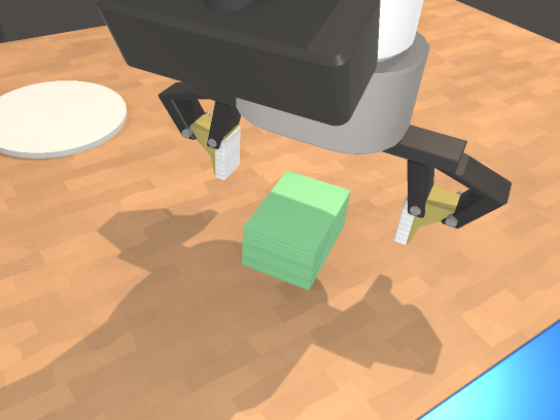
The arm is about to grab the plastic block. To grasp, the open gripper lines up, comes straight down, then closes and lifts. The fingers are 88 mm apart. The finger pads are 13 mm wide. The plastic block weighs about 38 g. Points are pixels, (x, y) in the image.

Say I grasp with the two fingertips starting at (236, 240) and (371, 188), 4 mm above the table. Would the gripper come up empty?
Yes
